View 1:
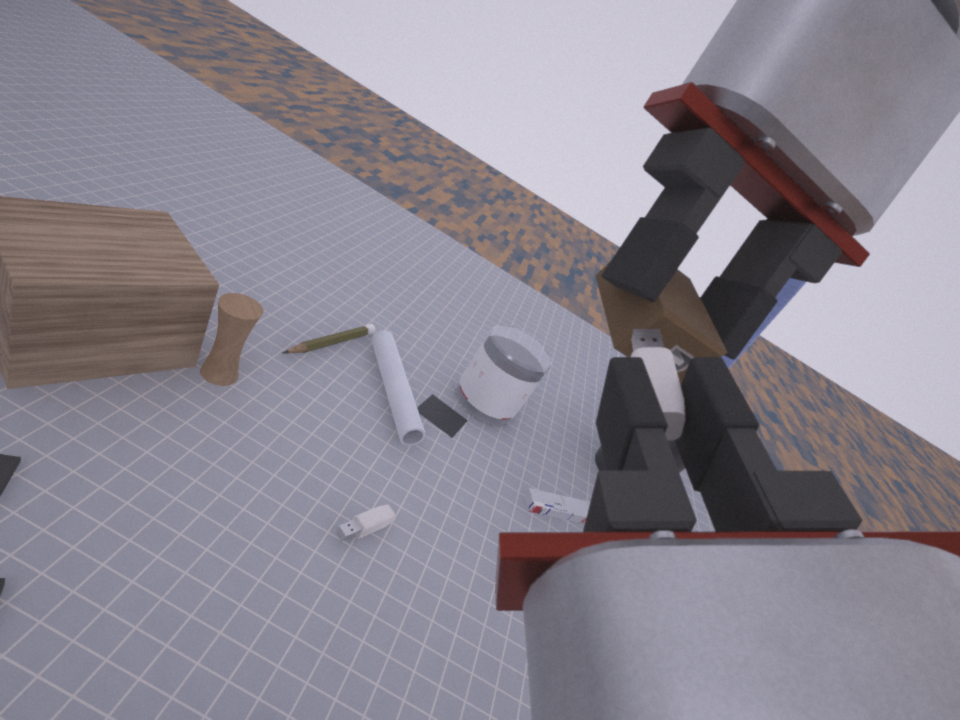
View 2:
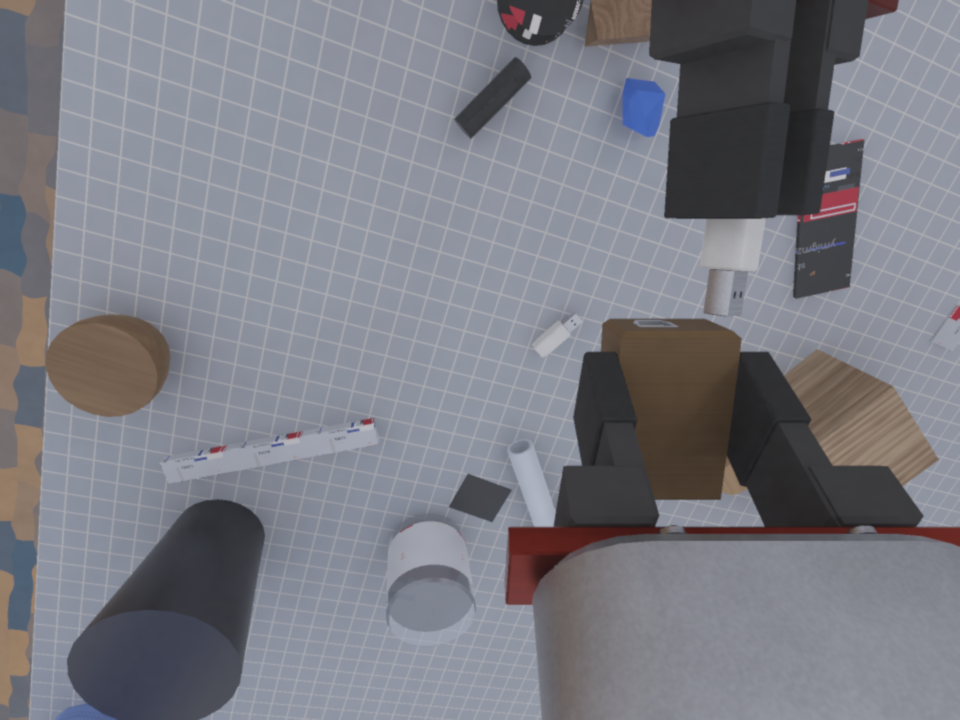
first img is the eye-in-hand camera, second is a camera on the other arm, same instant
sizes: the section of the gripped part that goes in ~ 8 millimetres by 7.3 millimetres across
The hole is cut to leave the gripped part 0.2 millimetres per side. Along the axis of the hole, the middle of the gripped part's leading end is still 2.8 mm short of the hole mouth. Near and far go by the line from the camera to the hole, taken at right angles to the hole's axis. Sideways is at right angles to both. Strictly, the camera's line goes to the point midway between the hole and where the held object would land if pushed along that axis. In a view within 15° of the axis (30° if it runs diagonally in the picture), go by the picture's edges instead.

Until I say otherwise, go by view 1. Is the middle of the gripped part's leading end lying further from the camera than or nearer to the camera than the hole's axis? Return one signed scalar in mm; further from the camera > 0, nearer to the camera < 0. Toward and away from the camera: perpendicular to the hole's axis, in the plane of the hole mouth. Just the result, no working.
-16

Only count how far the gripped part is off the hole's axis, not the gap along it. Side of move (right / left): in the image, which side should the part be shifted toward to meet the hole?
Right

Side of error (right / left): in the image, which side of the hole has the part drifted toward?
Left

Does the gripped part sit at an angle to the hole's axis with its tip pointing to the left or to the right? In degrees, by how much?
4° right

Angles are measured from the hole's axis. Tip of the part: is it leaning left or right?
Right.

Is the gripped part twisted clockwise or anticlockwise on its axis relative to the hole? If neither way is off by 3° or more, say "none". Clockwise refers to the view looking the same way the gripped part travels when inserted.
anticlockwise

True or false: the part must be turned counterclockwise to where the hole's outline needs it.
False
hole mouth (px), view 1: (675, 361)
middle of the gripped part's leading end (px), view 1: (644, 337)
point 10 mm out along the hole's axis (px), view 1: (683, 381)
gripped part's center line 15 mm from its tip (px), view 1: (651, 369)
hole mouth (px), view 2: (653, 323)
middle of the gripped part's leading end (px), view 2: (721, 314)
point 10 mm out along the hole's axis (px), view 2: (656, 287)
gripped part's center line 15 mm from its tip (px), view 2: (729, 258)
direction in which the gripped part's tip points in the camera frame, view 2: [-0.06, 0.98, 0.21]
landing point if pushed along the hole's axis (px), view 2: (719, 324)
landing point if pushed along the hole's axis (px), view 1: (643, 332)

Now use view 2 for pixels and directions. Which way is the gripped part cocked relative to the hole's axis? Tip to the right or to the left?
left

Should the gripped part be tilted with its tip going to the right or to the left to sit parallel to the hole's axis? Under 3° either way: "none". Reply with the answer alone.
none
